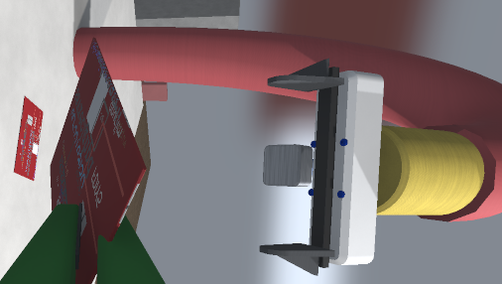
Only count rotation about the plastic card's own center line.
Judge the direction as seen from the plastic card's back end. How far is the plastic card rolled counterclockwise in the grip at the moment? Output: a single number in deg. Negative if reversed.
-18

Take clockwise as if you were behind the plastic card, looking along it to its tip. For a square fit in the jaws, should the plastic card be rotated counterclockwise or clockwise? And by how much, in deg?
Counterclockwise, 18 deg

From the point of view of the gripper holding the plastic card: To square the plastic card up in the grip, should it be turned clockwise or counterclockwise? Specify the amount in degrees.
Counterclockwise, 18 deg

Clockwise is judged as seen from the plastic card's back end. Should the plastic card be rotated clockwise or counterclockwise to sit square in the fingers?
Counterclockwise
